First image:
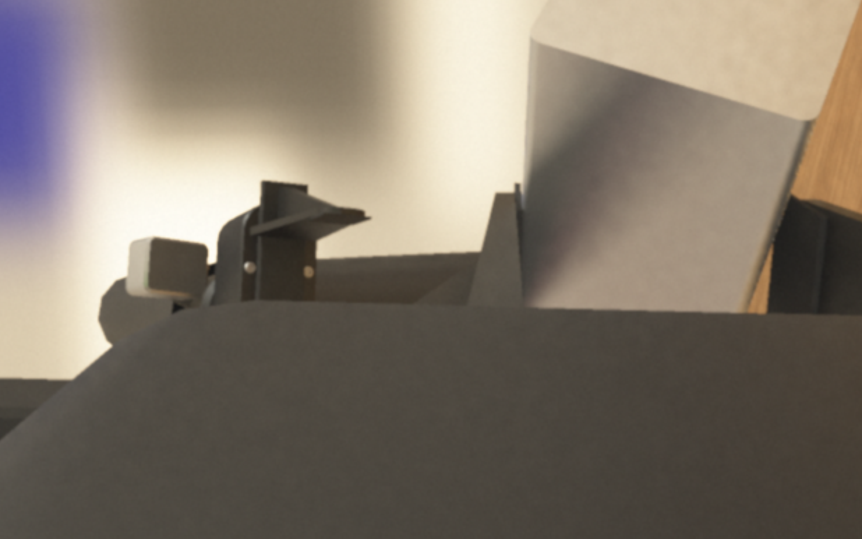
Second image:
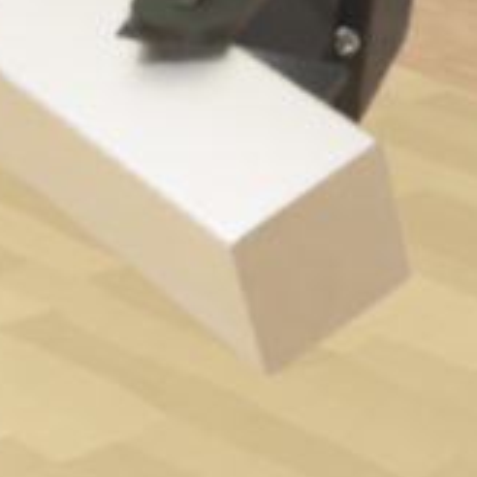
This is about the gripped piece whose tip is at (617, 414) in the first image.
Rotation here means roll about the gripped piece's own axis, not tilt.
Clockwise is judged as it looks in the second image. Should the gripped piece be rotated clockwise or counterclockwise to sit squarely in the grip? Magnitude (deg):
clockwise, 22°
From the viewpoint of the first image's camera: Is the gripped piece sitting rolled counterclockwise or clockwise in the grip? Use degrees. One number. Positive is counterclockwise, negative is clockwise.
-22
